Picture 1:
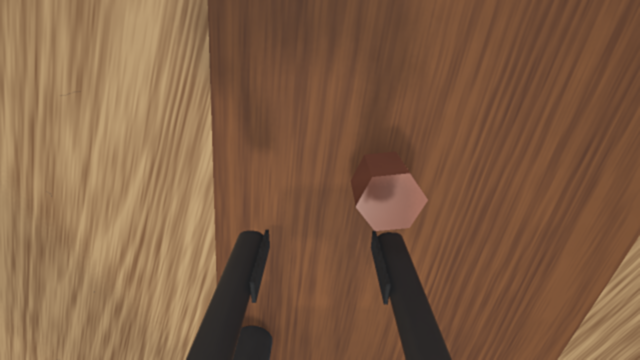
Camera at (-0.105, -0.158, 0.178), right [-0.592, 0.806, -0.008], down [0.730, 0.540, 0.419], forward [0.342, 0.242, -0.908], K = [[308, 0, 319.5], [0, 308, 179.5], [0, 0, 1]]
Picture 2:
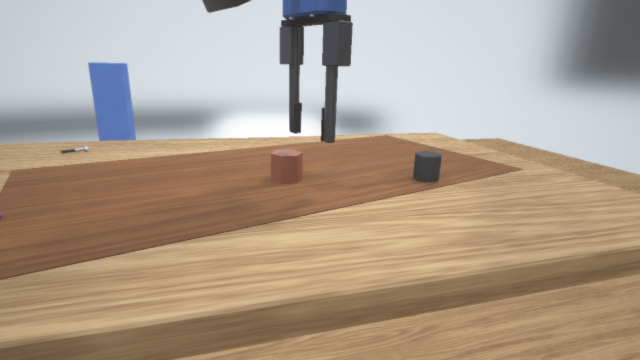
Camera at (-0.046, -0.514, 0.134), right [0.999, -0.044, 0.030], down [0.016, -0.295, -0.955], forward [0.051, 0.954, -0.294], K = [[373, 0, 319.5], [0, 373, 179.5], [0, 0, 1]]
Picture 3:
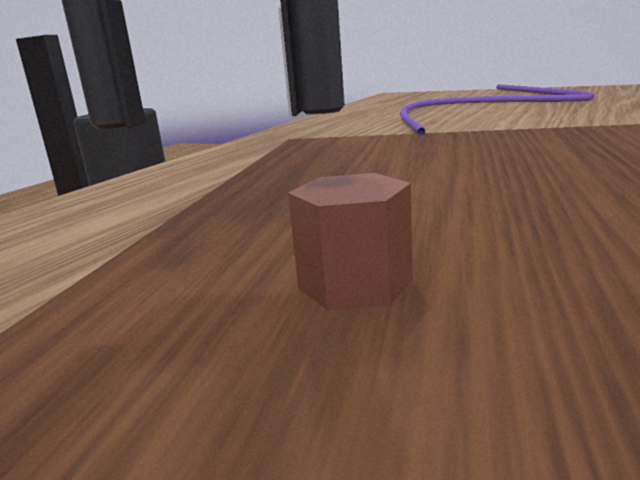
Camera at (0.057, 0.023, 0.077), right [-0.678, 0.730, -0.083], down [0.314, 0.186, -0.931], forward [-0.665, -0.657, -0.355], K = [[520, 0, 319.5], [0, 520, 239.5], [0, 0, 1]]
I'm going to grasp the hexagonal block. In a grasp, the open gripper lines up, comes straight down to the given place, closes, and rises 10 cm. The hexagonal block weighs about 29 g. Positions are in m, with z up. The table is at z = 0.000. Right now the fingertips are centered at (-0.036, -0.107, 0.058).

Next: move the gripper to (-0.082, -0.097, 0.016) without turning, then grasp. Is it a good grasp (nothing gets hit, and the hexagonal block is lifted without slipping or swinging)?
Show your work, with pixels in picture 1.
Open fingertips: (342, 145) and (429, 146)
Their height above the table: 0.016 m
Way in: clear.
Between the pads: nothing. They close 0.004 m to the side of it.
Answer: No.

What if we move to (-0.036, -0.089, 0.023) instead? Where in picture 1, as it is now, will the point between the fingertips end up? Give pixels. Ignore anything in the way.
(346, 219)

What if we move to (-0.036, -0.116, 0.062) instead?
(305, 234)

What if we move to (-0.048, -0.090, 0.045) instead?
(362, 224)

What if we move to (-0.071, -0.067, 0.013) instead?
(409, 188)
